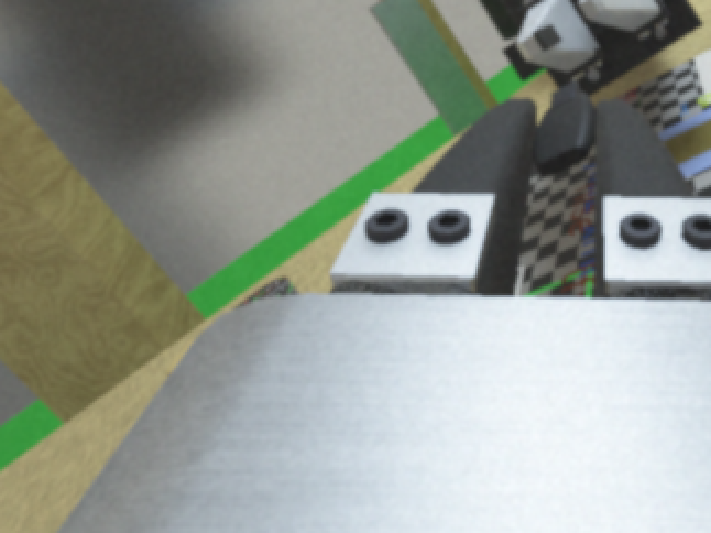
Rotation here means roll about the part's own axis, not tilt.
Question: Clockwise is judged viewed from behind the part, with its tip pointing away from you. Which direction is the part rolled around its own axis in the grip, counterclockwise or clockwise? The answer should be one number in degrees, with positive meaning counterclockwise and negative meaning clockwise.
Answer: 30

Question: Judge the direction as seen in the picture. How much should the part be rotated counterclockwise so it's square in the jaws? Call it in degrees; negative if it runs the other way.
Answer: -30
